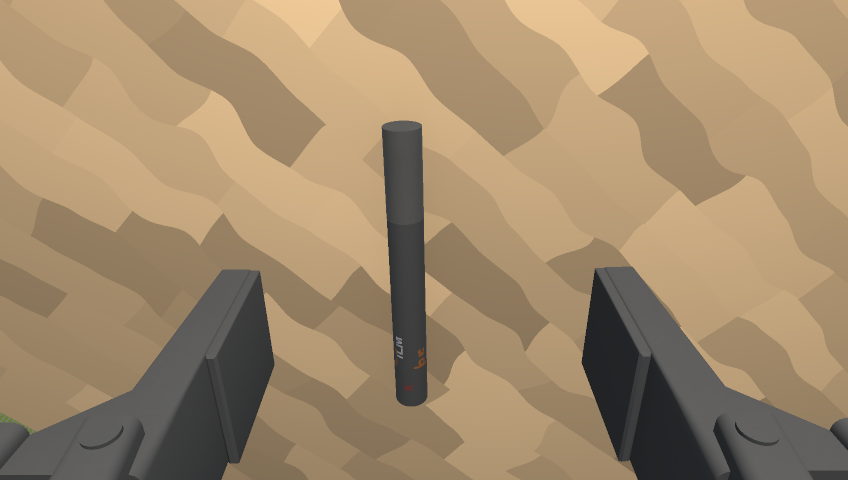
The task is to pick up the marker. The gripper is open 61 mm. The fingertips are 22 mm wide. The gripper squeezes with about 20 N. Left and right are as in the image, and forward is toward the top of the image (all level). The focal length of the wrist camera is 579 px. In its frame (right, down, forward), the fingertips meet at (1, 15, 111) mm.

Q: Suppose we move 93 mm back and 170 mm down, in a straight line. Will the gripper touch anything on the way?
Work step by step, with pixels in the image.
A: Path of the gripper's tip: (427, 317) to (425, 281)
Height above the table: 143 mm to -26 mm
After 164 mm, a finger hits the table at (493, 263).
Answer: Yes

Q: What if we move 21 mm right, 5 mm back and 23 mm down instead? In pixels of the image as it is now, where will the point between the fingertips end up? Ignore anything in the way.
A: (518, 279)

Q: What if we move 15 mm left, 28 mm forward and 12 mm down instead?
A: (345, 154)

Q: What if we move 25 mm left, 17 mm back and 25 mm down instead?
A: (325, 317)

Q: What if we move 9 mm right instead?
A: (474, 317)

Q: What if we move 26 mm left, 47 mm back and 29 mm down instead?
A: (331, 400)

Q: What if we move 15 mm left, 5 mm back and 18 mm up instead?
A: (340, 405)

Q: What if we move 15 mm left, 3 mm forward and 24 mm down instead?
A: (360, 248)
